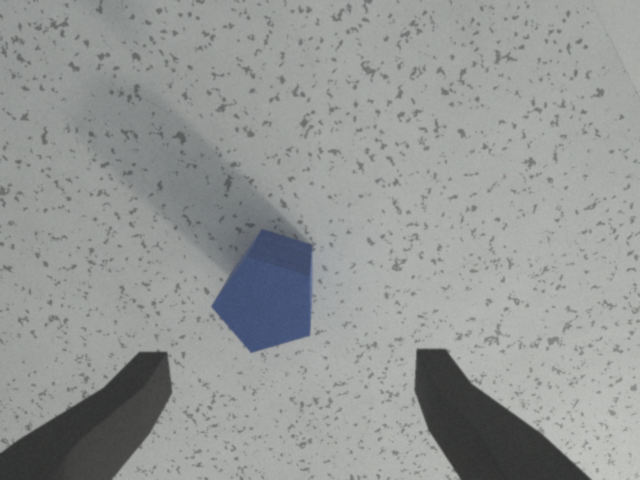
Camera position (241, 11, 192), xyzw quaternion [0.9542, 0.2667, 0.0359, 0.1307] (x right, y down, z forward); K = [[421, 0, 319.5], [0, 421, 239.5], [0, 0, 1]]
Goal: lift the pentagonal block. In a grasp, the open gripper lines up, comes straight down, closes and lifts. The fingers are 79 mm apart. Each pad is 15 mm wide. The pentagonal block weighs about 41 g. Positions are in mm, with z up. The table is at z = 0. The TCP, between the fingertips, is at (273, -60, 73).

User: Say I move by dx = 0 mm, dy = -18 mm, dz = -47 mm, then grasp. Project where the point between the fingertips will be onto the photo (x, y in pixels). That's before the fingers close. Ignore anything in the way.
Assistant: (278, 341)

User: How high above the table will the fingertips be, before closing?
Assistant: 26 mm

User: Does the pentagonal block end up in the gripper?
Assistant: No

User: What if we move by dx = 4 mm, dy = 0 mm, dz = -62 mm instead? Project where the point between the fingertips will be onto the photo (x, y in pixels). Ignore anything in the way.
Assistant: (308, 299)

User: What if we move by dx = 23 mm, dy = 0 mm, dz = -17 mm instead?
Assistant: (349, 374)
